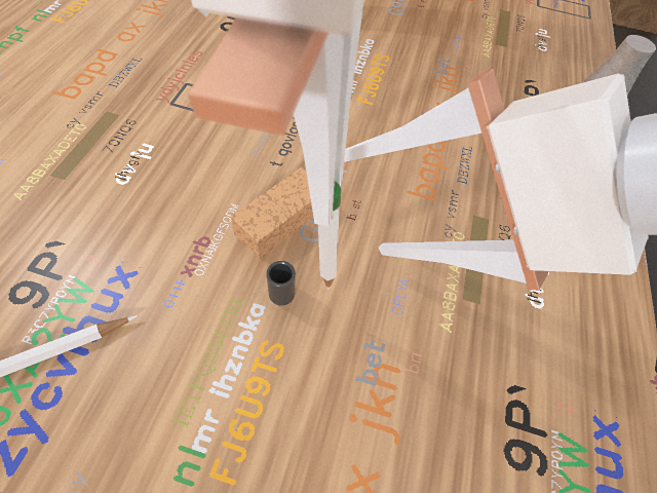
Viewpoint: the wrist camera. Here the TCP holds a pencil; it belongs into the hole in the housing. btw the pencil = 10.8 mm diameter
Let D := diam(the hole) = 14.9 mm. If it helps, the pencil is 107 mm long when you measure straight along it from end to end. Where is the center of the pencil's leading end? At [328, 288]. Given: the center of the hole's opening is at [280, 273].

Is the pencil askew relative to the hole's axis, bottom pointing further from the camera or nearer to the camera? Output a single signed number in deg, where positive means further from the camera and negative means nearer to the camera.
2
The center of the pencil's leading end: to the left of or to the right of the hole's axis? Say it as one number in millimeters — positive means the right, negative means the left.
32.1
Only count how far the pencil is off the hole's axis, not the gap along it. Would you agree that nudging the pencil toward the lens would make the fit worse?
Yes
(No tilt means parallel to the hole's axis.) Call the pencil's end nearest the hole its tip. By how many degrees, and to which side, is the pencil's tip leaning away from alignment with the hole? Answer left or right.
5 degrees, right
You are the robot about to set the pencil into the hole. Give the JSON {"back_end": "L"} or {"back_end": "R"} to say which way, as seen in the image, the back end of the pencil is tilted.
{"back_end": "L"}
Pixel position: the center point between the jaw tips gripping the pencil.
[328, 205]
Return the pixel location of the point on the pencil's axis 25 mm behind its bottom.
[328, 272]
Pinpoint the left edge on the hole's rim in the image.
[269, 272]
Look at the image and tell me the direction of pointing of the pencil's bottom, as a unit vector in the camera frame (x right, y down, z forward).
[0.00, 0.49, 0.87]
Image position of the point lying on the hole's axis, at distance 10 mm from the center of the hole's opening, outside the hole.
[280, 266]
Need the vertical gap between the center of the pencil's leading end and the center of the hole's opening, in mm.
1.6 mm
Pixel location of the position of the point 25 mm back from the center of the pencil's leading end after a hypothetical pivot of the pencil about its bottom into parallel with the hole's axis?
[331, 271]
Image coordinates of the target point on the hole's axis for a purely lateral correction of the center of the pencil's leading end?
[280, 272]
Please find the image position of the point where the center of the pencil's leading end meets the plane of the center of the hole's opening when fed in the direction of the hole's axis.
[328, 289]
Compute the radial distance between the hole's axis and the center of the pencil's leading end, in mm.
33.6 mm
